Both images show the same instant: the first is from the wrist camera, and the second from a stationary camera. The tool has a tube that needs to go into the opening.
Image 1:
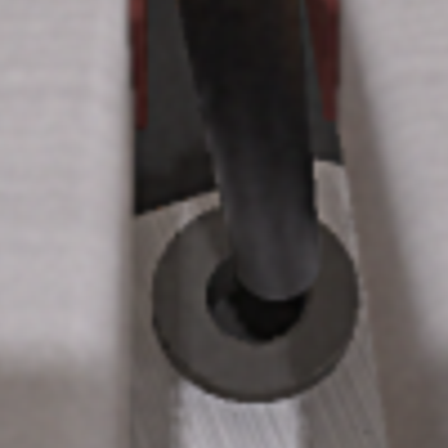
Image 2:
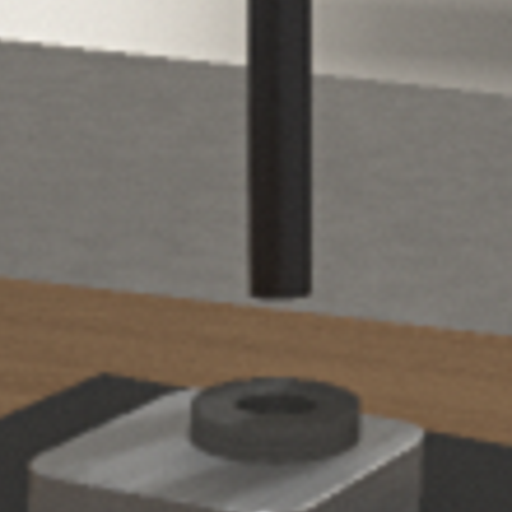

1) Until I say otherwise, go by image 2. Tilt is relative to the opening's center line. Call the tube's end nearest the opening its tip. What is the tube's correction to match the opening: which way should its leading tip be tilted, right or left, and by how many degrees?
Left, 3 degrees
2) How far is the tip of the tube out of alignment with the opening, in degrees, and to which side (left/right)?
3 degrees, right
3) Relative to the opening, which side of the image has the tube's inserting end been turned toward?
Right
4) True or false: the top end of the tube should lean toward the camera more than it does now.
True
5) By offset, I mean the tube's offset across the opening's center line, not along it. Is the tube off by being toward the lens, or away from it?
Toward the lens, 3.3 mm.
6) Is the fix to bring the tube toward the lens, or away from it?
Away from the lens, 3.3 mm.
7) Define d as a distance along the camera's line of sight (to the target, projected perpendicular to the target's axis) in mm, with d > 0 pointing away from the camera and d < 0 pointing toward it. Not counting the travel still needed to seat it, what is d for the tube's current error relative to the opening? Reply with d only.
-3.3
